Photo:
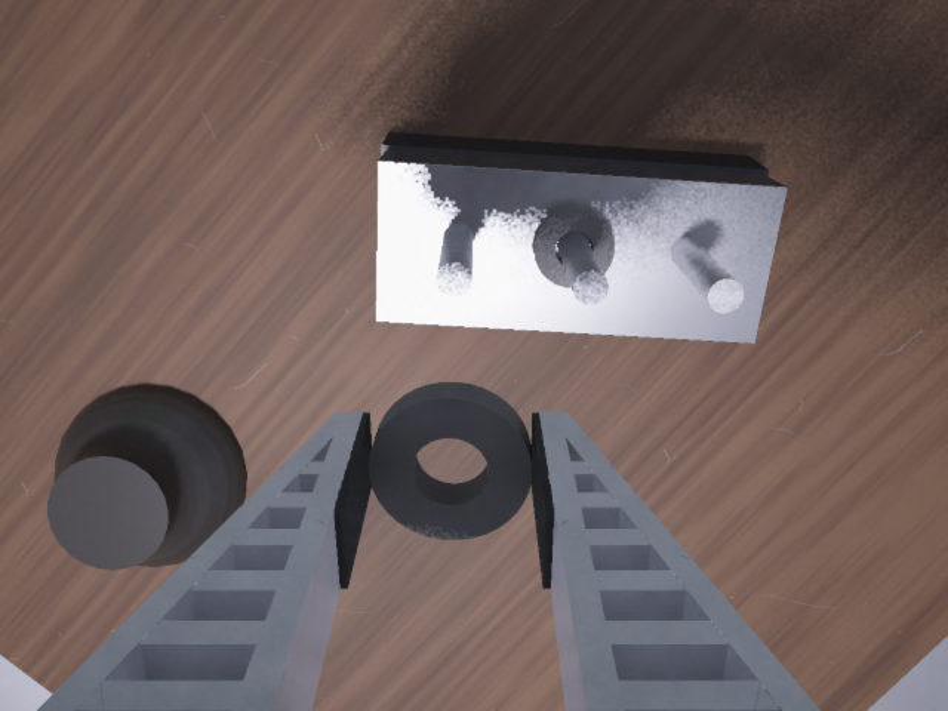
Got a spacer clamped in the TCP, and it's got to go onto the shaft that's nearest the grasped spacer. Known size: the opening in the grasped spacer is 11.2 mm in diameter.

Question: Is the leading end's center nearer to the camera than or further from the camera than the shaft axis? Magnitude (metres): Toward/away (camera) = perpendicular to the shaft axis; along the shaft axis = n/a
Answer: 0.0010 m further

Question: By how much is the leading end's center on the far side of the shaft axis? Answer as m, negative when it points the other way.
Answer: 0.0010

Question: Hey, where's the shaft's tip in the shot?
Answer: x=454, y=279

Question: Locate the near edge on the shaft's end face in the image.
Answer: x=455, y=262

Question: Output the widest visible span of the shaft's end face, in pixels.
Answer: 36

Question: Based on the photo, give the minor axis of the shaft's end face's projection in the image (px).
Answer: 34

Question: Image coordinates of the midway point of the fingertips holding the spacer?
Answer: x=451, y=445

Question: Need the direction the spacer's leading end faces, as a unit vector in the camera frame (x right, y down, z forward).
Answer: [0.04, -0.38, 0.92]

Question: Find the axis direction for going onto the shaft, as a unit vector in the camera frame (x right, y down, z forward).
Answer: [0.00, -0.38, 0.93]

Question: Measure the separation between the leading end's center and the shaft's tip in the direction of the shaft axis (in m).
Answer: 0.0838

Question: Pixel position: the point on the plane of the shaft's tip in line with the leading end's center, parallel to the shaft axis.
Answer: x=463, y=284

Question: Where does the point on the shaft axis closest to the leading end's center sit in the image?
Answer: x=438, y=445

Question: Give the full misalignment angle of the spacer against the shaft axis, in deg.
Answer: 2
